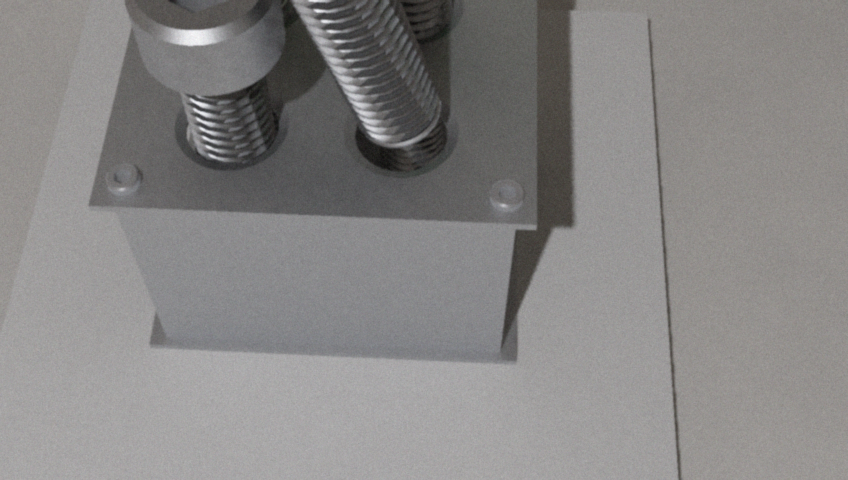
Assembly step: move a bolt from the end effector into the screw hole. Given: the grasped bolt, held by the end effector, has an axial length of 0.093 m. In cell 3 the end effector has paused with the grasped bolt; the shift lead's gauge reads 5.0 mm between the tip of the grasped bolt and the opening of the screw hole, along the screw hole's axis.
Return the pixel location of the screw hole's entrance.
(401, 130)
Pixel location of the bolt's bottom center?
(400, 113)
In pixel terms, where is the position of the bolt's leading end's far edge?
(399, 80)
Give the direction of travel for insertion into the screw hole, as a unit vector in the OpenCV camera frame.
[0.00, 0.53, 0.85]
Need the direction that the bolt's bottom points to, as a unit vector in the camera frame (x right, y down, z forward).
[0.24, 0.44, 0.87]
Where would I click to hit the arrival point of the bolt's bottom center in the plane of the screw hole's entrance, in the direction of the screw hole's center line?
(401, 129)
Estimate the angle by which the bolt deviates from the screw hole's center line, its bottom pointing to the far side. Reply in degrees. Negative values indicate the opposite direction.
+4
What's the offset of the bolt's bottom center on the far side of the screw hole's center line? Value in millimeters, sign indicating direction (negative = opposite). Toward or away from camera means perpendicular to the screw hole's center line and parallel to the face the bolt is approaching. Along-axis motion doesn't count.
+0.3
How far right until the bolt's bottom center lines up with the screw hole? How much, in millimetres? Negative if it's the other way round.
0.0
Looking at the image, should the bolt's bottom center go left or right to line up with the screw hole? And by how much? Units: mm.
0.0 mm
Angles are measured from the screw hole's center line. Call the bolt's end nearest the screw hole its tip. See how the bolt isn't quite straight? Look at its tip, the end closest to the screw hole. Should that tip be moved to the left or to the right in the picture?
Left
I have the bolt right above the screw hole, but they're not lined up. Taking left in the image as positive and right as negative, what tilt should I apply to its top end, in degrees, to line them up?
-14°
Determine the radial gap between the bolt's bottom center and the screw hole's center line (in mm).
0.3 mm
